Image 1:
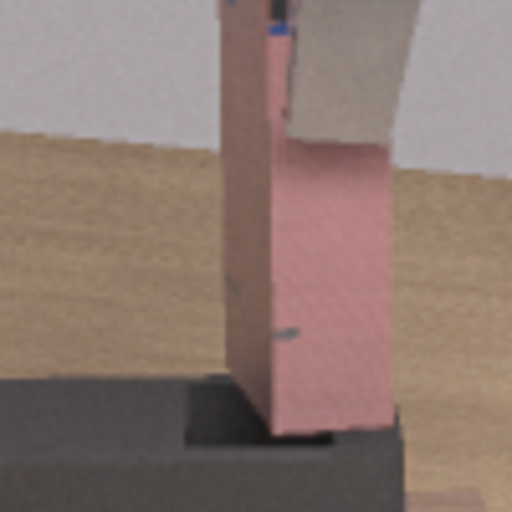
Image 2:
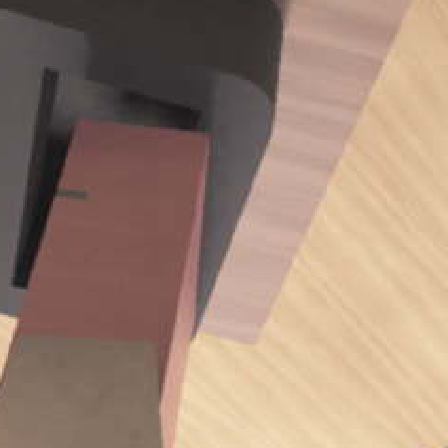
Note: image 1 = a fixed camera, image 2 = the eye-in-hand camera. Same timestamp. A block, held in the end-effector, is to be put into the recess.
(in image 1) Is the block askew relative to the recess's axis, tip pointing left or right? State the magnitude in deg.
0°
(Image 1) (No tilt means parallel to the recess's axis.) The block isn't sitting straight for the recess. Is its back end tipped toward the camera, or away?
Toward
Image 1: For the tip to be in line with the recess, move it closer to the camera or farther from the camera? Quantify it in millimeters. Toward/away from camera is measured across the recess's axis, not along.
0.6 mm closer
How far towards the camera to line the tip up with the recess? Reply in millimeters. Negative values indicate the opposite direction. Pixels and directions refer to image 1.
+0.6
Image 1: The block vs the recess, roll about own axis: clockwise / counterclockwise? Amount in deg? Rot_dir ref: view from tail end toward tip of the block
11° counterclockwise
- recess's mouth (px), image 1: (258, 414)
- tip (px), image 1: (306, 396)
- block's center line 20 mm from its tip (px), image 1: (305, 289)
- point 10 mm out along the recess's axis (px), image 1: (257, 360)
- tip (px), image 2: (142, 229)
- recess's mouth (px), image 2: (97, 207)
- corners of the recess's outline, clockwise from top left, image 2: (43, 67), (201, 111), (139, 318), (11, 285)
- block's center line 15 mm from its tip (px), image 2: (128, 289)
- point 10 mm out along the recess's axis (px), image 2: (87, 243)
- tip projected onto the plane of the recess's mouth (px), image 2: (144, 218)
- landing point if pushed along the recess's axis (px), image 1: (306, 412)
